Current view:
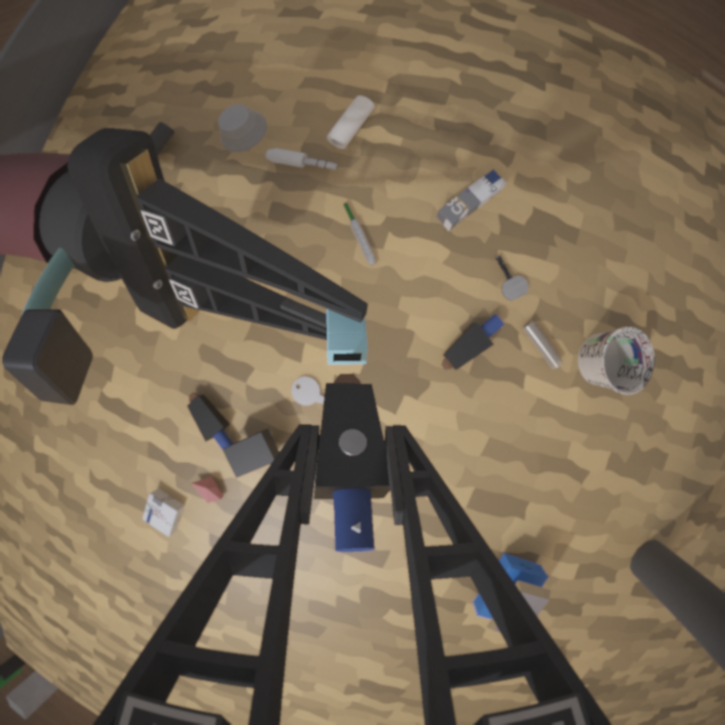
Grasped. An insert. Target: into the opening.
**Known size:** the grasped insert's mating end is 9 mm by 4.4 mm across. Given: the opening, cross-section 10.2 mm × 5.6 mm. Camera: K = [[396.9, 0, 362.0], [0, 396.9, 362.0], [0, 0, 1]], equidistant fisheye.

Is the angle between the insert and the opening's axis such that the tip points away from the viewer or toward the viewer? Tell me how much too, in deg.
2° away
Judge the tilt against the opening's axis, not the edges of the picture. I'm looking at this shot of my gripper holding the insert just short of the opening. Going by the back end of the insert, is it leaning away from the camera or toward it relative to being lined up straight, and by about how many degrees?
Toward the camera, 2°
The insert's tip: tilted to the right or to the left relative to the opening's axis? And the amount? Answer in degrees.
0°
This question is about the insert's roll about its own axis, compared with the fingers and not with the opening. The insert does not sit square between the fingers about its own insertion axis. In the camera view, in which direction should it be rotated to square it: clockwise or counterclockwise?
Counterclockwise
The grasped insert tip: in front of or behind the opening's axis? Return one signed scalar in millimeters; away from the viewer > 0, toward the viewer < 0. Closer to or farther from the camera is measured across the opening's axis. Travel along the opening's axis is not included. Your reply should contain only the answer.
-6.2
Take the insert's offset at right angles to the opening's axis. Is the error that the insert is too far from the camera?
No
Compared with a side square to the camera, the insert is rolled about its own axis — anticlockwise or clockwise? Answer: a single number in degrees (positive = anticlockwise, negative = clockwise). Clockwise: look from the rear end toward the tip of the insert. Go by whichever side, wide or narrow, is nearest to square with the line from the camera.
-7
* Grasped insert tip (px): [346, 375]
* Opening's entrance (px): [347, 357]
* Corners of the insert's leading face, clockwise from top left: [339, 373], [353, 373], [352, 377], [339, 376]
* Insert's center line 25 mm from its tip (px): [349, 443]
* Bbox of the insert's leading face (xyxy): [339, 373, 353, 377]
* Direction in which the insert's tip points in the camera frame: [-0.06, -0.84, 0.54]
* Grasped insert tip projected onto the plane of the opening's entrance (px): [345, 348]
